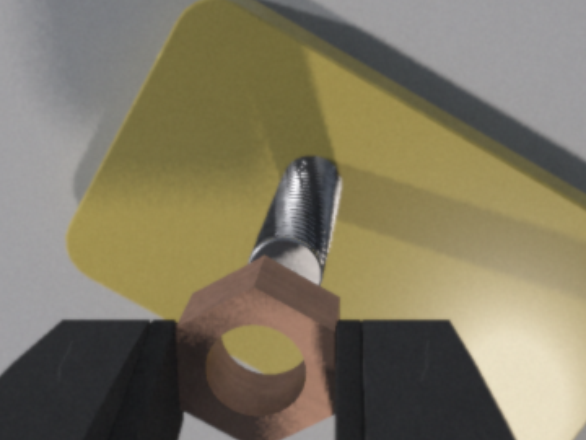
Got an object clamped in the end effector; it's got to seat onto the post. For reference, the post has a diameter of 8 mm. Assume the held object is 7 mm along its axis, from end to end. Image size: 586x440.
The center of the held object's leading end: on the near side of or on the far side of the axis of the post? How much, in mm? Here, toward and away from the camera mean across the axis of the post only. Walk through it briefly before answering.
Leading end at (267, 332), post at (284, 273)
Gap along the axis ≈ 12.6 mm
Pushed straight on, it lands at (284, 274)
Its miss has a component of 0.5 px to the far side
Scale that way ≈ 9.11 px/mm
Offset = 0.5 / 9.11 = 0.1 mm
=> 0.1 mm to the far side
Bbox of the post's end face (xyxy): [247, 238, 321, 308]
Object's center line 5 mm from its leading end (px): (259, 360)
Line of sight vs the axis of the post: 25 degrees
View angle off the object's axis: 28 degrees
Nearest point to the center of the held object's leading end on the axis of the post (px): (267, 331)
